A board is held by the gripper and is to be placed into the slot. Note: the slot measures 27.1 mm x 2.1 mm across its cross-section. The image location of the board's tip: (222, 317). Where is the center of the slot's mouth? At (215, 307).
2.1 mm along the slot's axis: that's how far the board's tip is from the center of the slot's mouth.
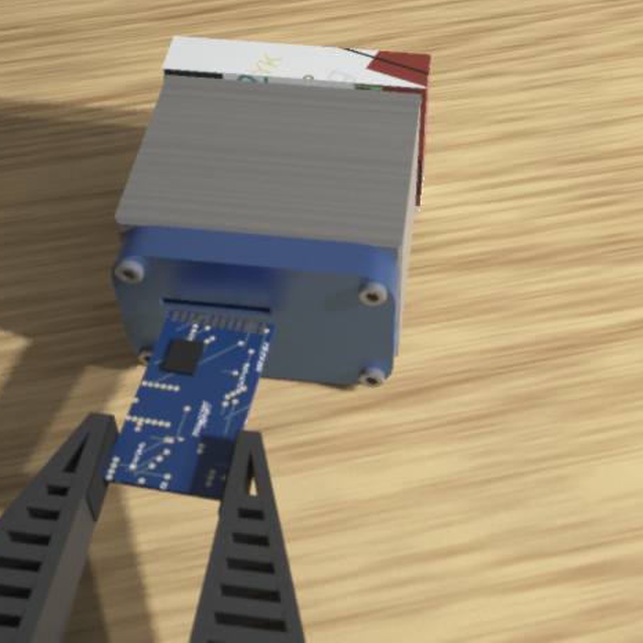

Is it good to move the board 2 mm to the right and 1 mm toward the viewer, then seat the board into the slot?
No. That move goes the wrong way. Swing the board's tail end 4 degrees to the right and 4 degrees away from the viewer, pivoting on its leading end. Shift the board 2 mm to the left and 1 mm toward the viewer. Then slide it straight in.

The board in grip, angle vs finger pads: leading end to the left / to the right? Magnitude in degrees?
Right, 3 degrees

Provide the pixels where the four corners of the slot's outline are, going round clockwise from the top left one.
(161, 299), (269, 309), (269, 314), (162, 304)

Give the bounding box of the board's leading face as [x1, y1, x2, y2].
[170, 307, 275, 328]

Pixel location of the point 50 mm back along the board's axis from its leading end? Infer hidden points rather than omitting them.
(162, 487)

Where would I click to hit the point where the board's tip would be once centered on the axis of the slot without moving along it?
(213, 313)

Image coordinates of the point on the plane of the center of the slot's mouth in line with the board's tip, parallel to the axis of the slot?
(224, 311)

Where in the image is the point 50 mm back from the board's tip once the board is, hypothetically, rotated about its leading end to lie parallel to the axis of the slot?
(176, 499)
